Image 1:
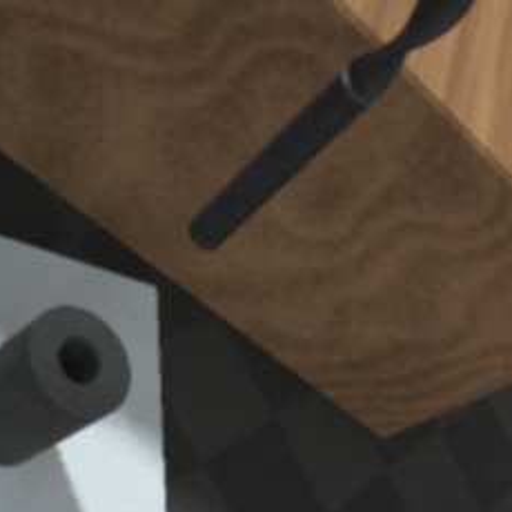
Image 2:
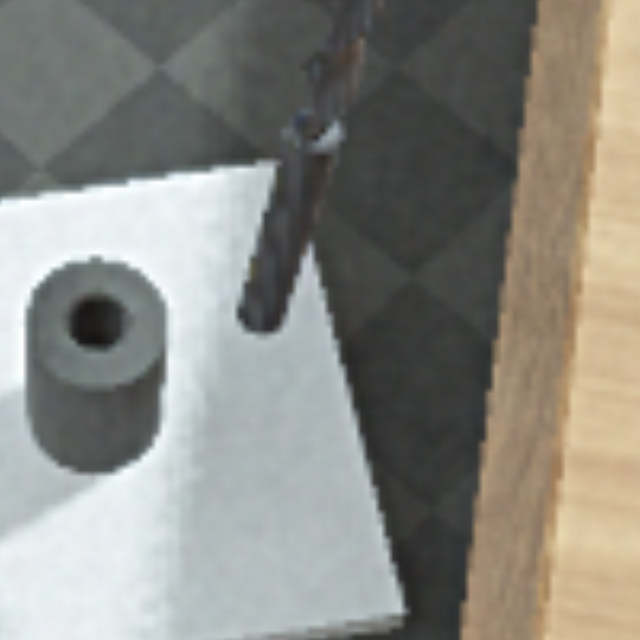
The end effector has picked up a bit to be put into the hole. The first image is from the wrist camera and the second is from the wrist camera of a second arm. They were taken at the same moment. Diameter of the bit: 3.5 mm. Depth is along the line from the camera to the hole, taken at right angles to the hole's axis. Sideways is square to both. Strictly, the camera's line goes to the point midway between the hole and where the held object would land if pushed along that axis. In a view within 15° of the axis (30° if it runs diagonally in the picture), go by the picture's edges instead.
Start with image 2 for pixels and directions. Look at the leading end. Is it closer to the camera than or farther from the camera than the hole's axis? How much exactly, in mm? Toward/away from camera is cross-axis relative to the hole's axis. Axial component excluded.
4 mm closer

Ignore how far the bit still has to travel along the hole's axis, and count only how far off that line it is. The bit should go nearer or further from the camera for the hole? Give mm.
Further, 4 mm.

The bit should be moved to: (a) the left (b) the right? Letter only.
a

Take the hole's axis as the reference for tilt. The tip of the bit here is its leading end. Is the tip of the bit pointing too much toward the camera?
Yes

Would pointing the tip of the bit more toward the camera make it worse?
Yes

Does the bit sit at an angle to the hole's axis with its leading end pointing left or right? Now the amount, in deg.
5 degrees left

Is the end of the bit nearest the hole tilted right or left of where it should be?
left
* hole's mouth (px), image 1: (81, 361)
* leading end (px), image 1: (201, 236)
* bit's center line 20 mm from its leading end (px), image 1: (333, 109)
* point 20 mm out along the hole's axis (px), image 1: (208, 279)
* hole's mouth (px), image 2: (96, 321)
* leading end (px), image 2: (260, 317)
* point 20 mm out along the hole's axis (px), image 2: (100, 191)
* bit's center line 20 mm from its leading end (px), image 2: (307, 157)
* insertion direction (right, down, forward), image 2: [0.05, 0.51, 0.86]
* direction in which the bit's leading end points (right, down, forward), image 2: [-0.04, 0.58, 0.82]
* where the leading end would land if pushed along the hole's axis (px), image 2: (250, 381)
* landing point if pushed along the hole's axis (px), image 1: (138, 280)
